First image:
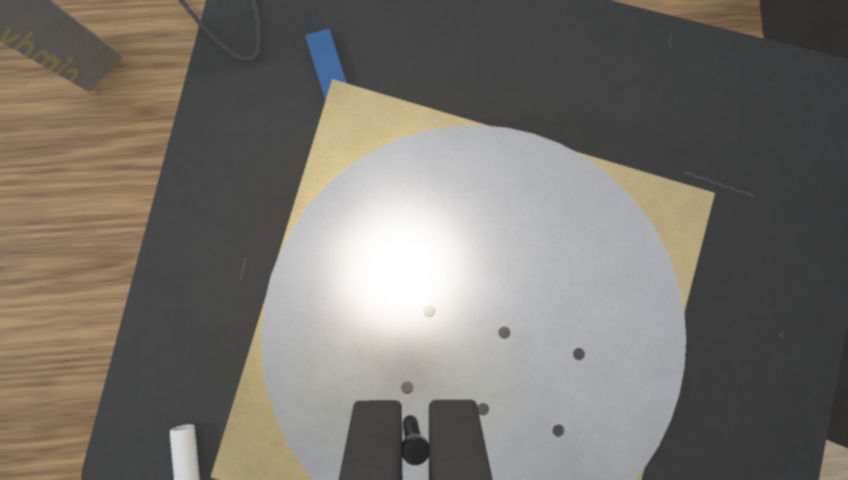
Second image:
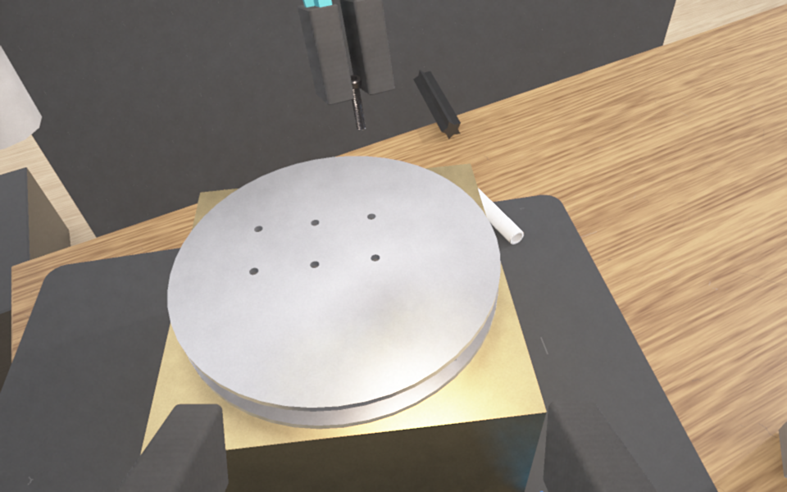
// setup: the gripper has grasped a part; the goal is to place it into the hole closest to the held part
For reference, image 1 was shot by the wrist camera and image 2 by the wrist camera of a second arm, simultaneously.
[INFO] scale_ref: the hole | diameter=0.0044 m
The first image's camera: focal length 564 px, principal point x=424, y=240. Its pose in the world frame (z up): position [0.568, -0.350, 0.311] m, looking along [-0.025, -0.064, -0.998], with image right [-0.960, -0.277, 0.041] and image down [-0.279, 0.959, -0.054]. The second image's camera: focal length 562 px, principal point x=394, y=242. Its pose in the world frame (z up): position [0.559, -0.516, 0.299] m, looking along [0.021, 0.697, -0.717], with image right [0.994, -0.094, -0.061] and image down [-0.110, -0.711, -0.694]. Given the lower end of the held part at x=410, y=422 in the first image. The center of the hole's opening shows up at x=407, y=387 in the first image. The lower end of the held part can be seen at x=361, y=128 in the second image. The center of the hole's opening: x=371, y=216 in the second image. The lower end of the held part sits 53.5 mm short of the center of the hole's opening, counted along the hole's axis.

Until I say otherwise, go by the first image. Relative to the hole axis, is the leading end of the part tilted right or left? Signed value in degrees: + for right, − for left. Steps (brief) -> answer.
Leading end at x=410, y=422
20 mm back along its center line: x=414, y=446
If it were straight, that would be at x=411, y=446
The difference has a component of 3.3 px right
At about 4.46 px/mm, that's 3.3 / 4.46 = 0.7 mm
Its rear end leans asin(0.7 / 20) = 2° that way, so its leading end points left
=> -2
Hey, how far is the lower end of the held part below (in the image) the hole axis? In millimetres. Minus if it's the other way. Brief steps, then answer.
Leading end at x=410, y=422, hole at x=407, y=387
Gap along the axis ≈ 53.5 mm
Pushed straight in, it lands at x=407, y=381
Its miss has a component of 5.8 px up in the image
Scale that way ≈ 2.86 px/mm
Offset = 5.8 / 2.86 = 2.0 mm
=> -2.0
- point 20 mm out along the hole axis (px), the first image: x=407, y=400
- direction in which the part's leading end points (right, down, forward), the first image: [-0.08, 0.05, 1.00]
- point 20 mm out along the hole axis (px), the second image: x=367, y=185
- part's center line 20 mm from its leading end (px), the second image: x=354, y=86
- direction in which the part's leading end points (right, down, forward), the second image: [0.10, 0.69, 0.72]
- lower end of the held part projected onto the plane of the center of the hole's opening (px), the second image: x=372, y=219
